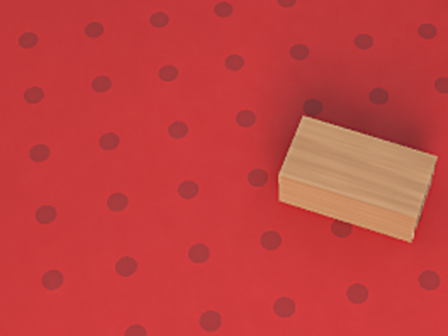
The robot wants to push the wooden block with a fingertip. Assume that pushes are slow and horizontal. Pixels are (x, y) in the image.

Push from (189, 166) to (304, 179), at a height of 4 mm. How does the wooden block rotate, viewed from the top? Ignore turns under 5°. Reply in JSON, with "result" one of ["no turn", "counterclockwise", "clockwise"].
{"result": "no turn"}
